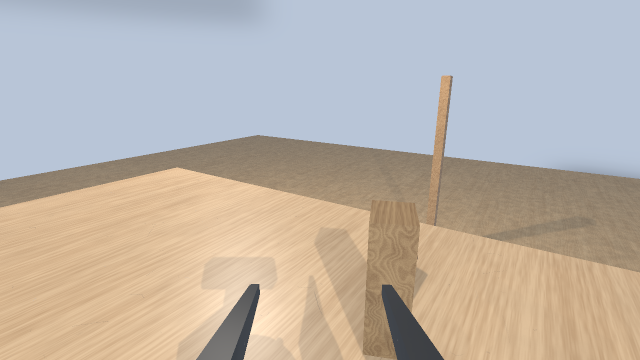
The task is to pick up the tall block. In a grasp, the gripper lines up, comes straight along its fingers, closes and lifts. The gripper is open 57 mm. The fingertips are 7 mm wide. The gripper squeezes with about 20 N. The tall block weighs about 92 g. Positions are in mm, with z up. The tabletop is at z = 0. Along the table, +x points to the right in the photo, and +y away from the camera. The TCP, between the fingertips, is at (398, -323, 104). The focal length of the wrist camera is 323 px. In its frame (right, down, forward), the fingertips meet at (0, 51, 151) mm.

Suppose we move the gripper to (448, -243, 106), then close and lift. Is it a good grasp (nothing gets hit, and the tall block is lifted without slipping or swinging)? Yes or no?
Yes

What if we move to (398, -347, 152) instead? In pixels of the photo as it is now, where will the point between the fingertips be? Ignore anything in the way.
(321, 212)

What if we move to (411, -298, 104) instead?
(344, 261)
